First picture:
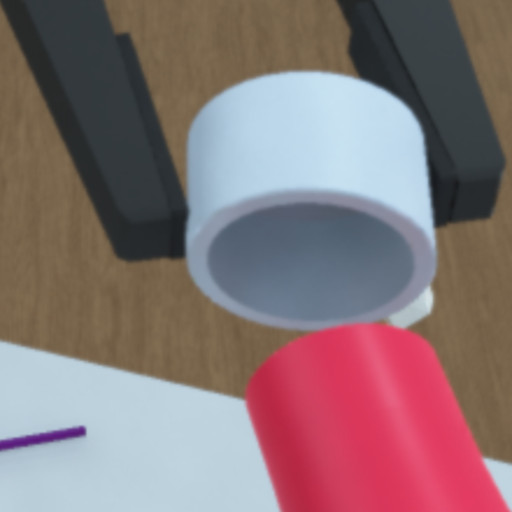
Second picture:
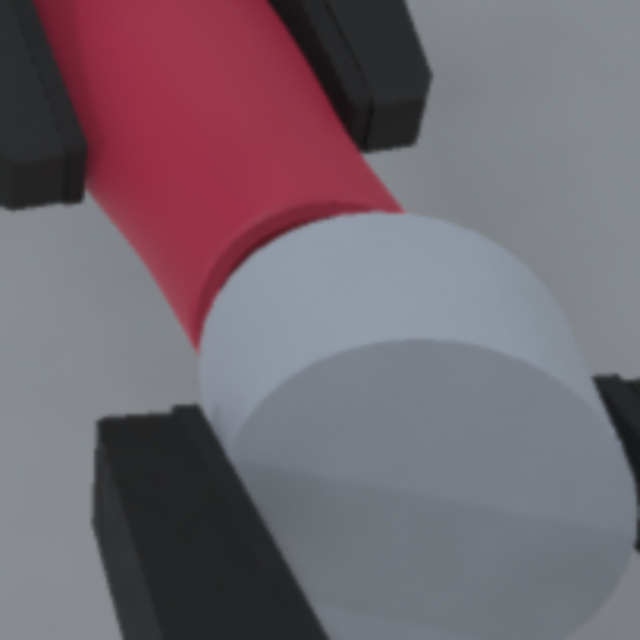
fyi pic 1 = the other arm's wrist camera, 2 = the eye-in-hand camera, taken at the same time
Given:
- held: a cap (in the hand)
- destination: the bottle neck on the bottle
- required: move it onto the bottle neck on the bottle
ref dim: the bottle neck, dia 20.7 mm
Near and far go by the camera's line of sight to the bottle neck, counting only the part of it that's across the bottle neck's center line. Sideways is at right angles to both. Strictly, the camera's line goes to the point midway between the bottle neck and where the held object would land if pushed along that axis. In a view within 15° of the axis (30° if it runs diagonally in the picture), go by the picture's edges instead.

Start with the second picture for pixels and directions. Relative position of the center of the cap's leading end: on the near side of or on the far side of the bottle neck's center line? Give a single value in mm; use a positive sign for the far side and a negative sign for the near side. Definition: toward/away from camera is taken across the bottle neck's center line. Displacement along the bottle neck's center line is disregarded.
-3.3
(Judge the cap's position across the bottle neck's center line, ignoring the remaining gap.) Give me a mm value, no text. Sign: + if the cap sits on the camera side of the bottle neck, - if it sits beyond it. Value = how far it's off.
3.3
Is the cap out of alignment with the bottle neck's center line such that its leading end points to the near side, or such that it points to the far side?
Far side
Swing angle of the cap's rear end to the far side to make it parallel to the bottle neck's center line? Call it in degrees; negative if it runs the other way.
10
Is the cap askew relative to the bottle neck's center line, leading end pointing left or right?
Right
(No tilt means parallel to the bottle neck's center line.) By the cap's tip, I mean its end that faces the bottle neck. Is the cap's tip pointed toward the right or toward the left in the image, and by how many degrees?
Toward the right, 11°
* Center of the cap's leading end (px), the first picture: [309, 264]
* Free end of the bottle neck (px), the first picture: [339, 380]
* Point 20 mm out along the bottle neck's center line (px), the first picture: [285, 240]
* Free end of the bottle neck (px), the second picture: [316, 306]
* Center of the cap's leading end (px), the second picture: [383, 368]
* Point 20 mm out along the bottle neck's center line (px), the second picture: [423, 465]
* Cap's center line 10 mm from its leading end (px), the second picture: [406, 447]
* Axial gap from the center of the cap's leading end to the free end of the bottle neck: 13.3 mm
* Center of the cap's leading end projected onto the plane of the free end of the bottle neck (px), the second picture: [314, 268]
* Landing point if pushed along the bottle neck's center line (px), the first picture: [346, 359]
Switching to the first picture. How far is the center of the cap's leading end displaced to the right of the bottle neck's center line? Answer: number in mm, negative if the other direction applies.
1.5
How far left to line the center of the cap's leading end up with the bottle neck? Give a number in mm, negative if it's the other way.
1.5
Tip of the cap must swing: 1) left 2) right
2
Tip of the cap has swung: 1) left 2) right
1
